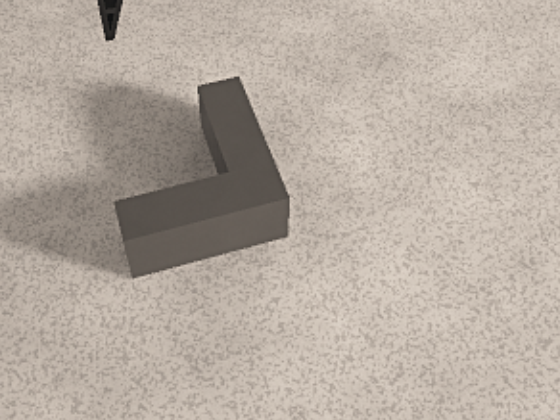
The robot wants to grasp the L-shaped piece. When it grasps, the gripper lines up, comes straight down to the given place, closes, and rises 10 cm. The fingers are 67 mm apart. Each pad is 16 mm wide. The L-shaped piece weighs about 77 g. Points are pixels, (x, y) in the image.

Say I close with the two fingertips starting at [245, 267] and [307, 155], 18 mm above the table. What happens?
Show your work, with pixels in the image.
Way in: clear.
The fingers overlap it by 13 mm from their tips.
They meet a corner or a slope.
That's too steep for friction to hold.
Answer: It slips out as the fingers close.
